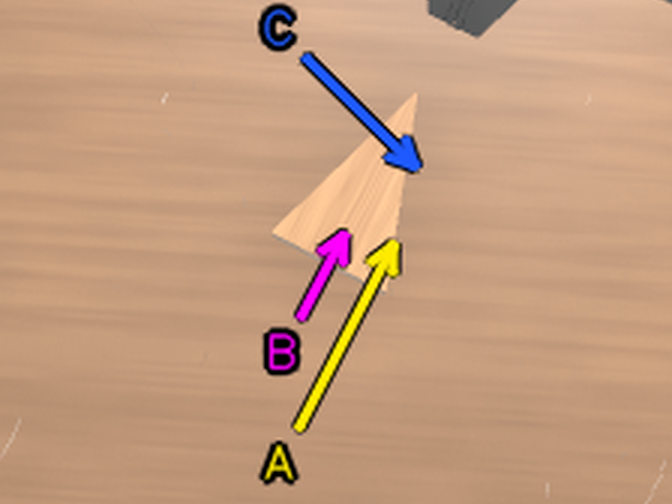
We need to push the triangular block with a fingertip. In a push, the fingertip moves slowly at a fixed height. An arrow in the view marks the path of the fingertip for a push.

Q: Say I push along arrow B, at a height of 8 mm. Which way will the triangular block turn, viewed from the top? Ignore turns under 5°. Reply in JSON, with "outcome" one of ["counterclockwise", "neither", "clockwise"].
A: {"outcome": "neither"}
